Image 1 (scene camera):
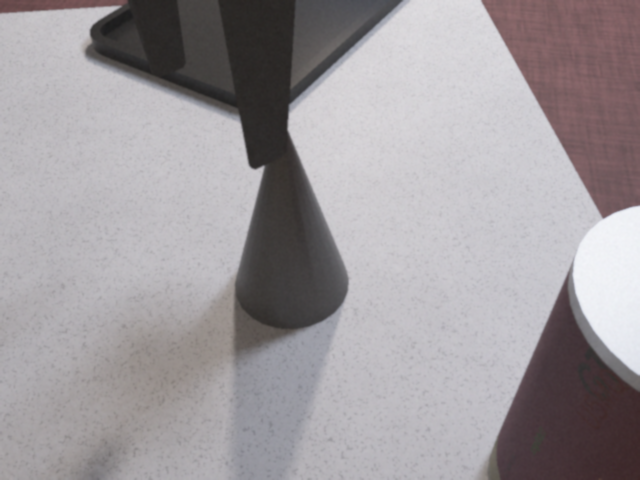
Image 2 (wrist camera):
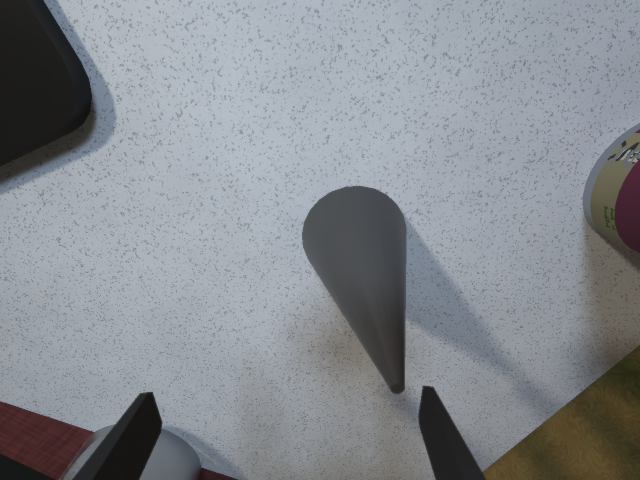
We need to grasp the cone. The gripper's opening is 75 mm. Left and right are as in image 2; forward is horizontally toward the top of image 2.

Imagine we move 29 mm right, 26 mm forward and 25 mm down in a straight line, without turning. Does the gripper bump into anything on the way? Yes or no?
No
